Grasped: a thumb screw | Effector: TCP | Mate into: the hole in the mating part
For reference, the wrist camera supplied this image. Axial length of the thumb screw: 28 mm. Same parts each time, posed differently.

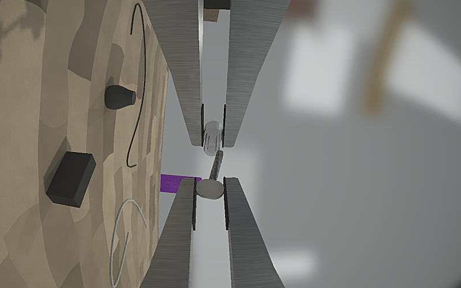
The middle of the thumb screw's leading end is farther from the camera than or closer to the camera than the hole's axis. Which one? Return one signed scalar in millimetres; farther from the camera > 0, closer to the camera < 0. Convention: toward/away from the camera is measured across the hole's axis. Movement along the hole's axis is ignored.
0.8
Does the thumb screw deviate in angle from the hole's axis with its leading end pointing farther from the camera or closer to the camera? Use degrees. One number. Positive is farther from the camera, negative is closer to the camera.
-17
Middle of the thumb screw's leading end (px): (220, 152)
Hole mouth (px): (211, 149)

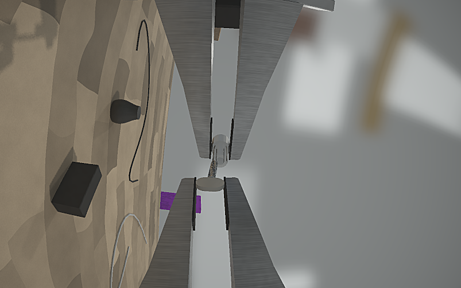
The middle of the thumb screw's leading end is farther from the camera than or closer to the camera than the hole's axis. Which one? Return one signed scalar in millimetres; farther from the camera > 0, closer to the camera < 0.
1.5
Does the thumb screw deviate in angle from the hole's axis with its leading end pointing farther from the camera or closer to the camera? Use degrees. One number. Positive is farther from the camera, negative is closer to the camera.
6
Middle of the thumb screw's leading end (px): (214, 163)
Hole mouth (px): (219, 161)

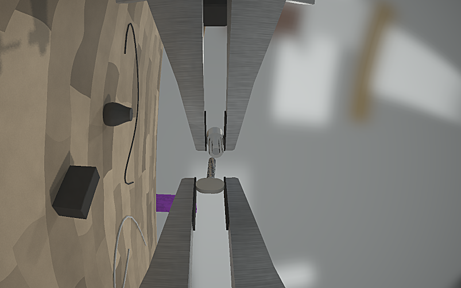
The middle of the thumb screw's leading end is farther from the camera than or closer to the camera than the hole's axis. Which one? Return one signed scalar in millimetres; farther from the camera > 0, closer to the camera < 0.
0.7
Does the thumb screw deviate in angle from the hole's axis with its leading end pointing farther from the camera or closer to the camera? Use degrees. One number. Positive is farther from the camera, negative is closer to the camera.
0
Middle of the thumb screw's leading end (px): (212, 160)
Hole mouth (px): (216, 151)

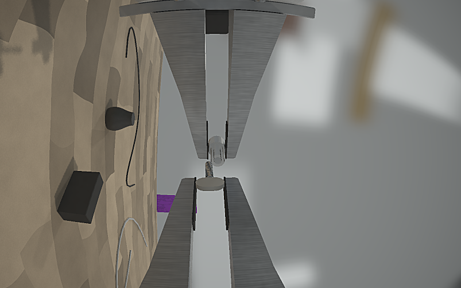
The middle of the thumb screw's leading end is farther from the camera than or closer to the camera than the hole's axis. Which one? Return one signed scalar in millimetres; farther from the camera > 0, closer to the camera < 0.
-4.0
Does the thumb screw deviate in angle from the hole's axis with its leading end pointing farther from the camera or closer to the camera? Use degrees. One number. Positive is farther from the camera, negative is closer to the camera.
8
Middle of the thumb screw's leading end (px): (208, 164)
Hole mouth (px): (217, 160)

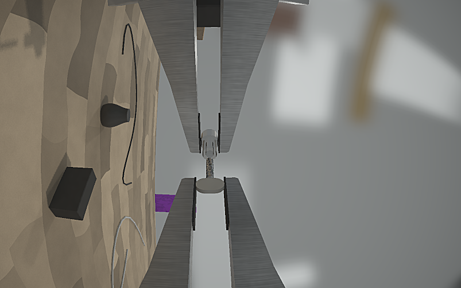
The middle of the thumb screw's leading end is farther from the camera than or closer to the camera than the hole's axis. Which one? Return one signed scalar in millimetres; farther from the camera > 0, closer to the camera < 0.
0.0
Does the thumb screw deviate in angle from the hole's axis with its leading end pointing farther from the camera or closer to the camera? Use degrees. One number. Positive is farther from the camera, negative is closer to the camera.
0
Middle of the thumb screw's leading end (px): (209, 160)
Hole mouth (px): (209, 154)

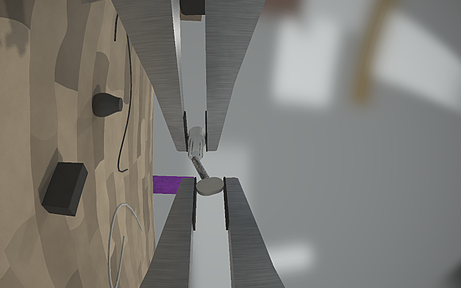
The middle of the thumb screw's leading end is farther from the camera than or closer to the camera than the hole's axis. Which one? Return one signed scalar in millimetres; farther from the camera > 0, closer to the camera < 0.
-0.1
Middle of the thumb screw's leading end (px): (194, 158)
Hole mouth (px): (195, 155)

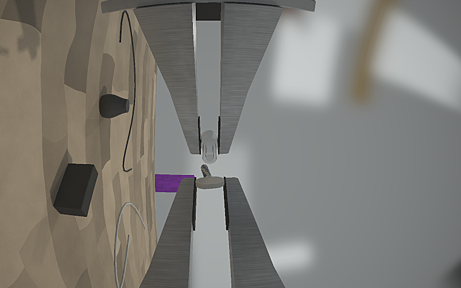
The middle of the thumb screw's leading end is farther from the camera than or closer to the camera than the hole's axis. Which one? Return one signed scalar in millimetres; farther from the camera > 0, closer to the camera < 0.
0.2
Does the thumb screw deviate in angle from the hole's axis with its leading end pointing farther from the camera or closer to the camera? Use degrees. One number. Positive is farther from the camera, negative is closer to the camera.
20
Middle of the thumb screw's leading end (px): (204, 167)
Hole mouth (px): (209, 158)

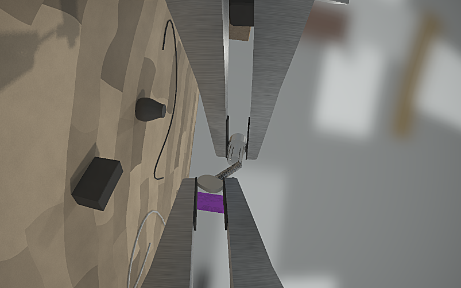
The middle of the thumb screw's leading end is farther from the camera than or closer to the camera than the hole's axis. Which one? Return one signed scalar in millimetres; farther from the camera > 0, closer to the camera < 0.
1.0
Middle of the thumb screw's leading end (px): (239, 164)
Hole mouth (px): (234, 160)
